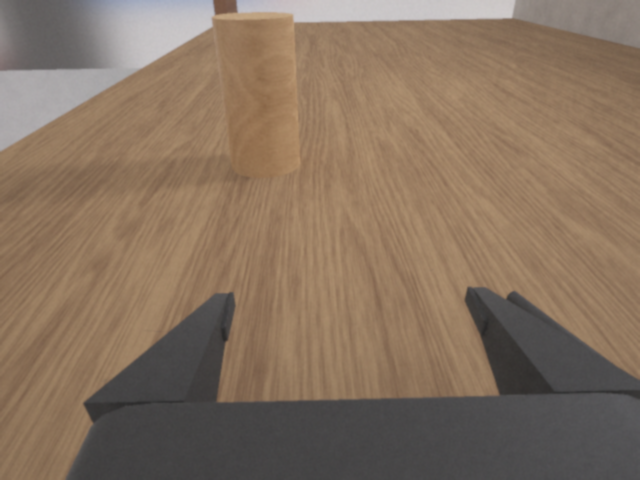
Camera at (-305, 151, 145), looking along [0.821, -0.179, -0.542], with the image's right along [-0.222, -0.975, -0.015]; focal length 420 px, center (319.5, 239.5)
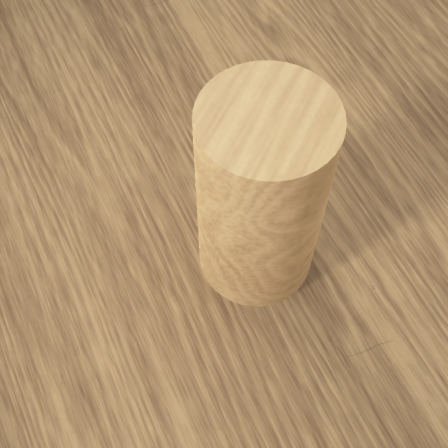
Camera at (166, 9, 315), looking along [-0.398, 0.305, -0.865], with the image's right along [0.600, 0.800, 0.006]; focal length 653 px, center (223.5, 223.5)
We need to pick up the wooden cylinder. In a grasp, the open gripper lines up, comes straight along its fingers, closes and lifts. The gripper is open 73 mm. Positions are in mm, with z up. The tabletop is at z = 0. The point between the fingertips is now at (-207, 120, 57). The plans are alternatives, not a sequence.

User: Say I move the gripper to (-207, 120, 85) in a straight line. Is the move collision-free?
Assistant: Yes.

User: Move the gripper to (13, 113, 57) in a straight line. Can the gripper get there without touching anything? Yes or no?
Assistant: Yes

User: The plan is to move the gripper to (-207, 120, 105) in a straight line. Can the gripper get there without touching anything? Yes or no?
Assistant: Yes

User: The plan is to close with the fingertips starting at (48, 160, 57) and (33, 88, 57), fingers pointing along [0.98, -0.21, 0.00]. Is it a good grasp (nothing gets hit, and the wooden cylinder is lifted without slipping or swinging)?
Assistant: Yes

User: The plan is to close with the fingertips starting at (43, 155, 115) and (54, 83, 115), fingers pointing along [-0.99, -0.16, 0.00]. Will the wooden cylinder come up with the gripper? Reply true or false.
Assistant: true
